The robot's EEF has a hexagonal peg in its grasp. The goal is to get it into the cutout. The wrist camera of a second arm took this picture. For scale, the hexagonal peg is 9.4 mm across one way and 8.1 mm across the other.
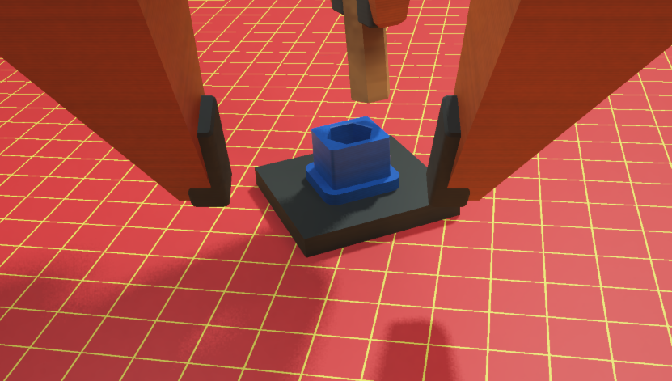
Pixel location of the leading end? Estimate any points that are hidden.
(370, 96)

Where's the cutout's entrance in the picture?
(349, 132)

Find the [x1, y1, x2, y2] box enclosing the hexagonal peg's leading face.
[351, 89, 389, 102]

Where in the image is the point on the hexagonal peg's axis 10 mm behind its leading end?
(367, 52)

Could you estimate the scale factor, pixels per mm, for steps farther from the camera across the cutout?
2.0

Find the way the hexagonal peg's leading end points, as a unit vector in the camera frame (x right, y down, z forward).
[0.10, 0.90, 0.42]

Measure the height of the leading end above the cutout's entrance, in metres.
0.0061 m

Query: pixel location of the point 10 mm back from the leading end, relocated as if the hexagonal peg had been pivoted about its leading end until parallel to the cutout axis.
(369, 53)

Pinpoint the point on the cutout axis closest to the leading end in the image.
(348, 107)

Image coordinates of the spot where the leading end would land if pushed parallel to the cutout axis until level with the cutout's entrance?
(371, 120)

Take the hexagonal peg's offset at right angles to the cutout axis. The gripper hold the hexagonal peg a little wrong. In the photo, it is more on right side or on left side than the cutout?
Right side

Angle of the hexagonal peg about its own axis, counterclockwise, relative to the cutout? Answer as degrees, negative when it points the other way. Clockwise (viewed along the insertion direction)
-1

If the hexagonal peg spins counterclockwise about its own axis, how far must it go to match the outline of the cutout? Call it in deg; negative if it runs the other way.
1

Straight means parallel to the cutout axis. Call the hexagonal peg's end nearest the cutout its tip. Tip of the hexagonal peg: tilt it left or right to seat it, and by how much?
Left by 2°

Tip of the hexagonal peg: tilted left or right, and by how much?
Right by 2°

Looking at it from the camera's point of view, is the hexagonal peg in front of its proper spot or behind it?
behind

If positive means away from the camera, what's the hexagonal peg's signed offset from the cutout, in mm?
+5.6 mm
